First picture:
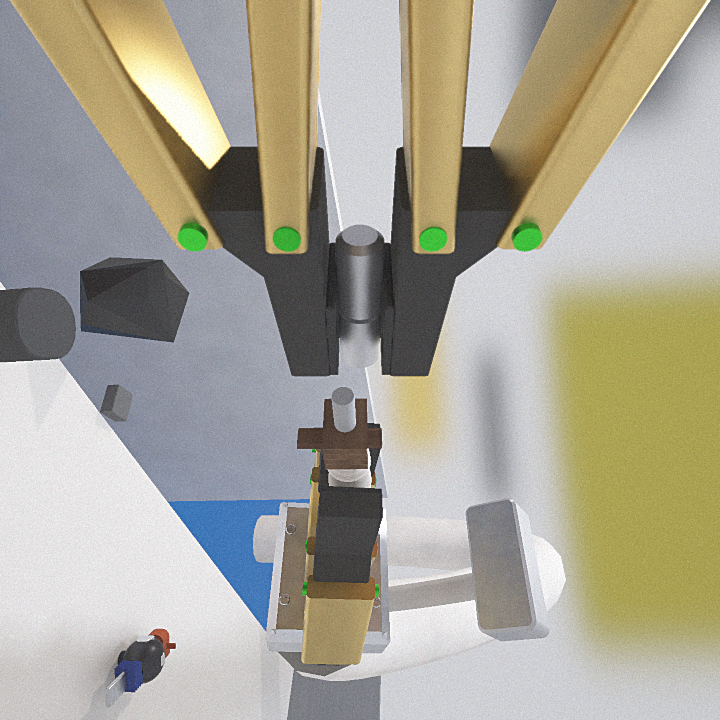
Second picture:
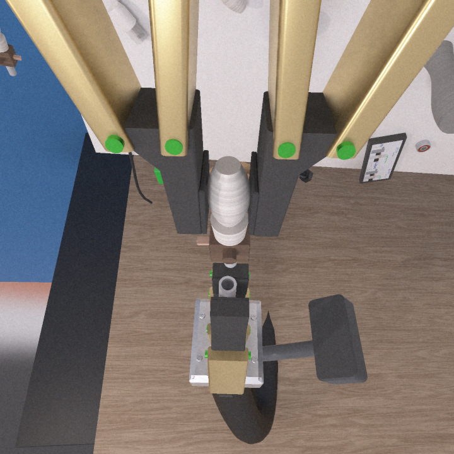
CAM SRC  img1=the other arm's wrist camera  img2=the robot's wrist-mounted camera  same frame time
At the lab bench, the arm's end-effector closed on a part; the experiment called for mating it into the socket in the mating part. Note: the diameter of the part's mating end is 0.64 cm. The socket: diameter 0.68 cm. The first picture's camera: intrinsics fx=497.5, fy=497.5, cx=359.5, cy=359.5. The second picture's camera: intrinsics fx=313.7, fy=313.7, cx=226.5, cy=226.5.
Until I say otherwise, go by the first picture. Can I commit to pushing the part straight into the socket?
No. Move the part 4.7 mm right and 0.9 mm away from the camera. Then slide it straight in.
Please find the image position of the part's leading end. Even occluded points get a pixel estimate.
[342, 395]
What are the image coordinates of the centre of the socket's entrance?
[360, 353]
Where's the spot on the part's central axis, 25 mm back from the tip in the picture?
[346, 440]
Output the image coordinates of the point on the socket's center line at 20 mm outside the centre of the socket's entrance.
[360, 399]
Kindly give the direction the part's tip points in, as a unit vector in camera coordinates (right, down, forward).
[-0.02, -0.61, -0.79]
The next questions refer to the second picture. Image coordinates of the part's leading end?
[230, 262]
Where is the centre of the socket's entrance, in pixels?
[227, 284]
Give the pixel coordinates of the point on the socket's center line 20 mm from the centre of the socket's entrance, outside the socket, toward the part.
[228, 267]
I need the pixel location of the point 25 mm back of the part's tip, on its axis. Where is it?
[229, 236]
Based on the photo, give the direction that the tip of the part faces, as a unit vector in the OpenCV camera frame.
[0.02, 0.53, 0.85]
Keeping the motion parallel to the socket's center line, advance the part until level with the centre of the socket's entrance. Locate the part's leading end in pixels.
[229, 276]
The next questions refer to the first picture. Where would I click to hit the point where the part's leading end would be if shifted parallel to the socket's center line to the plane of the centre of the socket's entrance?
[341, 356]
